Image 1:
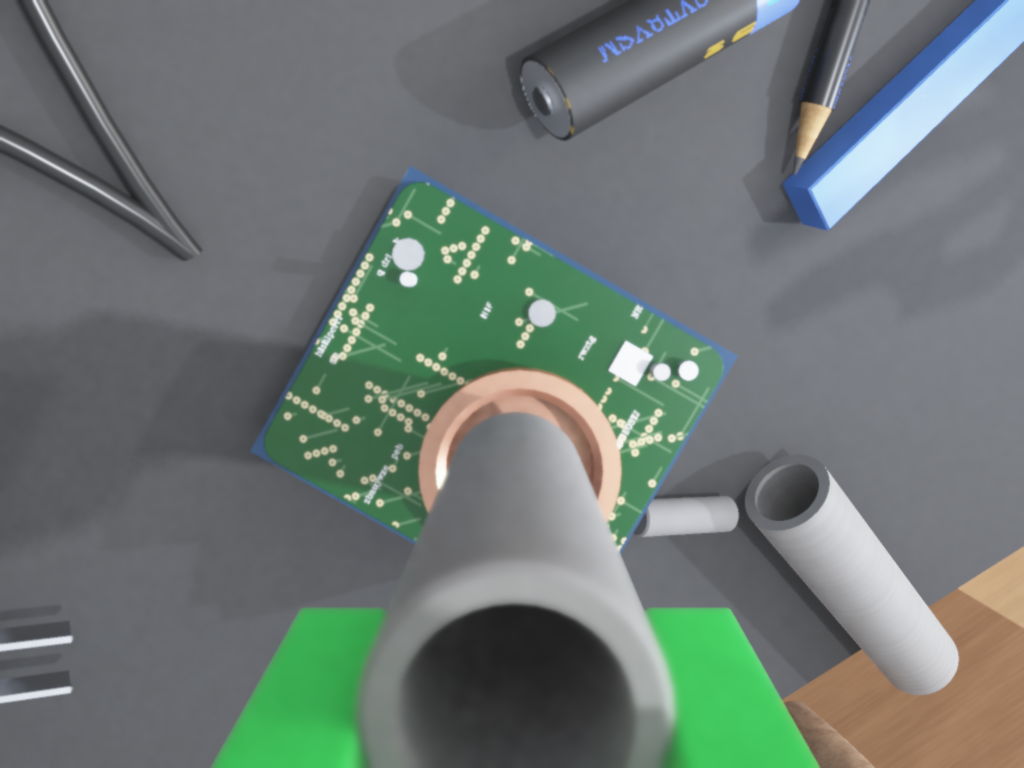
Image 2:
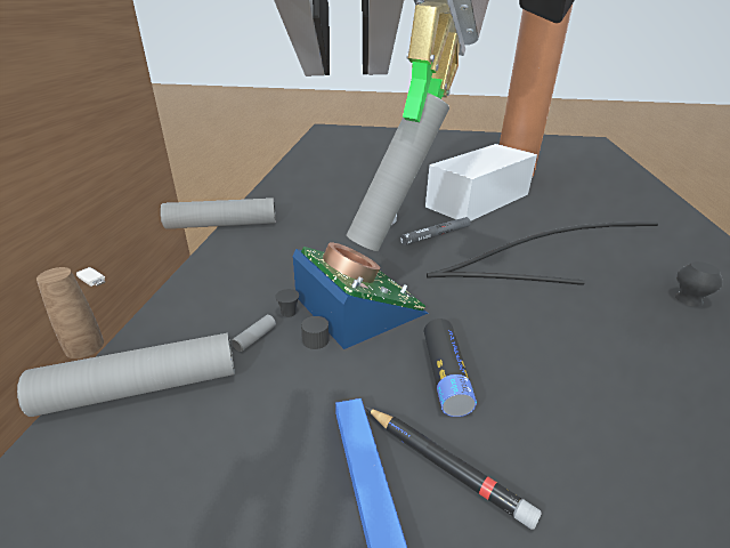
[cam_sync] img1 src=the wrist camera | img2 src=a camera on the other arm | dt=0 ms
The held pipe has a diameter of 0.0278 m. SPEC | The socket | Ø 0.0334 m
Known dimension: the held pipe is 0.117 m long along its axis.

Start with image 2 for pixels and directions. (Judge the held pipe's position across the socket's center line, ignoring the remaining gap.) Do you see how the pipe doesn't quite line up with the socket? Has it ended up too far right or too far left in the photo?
It's ended up too far right.

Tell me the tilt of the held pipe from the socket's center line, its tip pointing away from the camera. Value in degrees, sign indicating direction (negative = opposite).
0

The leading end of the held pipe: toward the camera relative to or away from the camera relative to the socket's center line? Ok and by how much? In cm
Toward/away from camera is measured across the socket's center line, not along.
Away, 0.1 cm

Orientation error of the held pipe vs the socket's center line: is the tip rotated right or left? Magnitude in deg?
0 degrees
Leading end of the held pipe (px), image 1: [515, 477]
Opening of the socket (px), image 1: [519, 471]
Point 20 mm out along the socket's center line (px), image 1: [520, 488]
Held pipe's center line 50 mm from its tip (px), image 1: [515, 535]
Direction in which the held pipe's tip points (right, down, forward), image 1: [0.00, -0.08, 1.00]
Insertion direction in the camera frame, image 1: [0.00, -0.07, 1.00]
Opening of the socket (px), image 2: [354, 255]
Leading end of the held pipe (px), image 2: [362, 242]
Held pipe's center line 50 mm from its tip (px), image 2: [391, 184]
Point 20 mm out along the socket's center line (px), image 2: [365, 233]
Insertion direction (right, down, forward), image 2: [-0.44, 0.87, 0.22]
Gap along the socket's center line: 1.2 cm
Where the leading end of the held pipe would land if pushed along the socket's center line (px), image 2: [355, 256]
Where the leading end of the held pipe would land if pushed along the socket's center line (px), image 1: [515, 468]
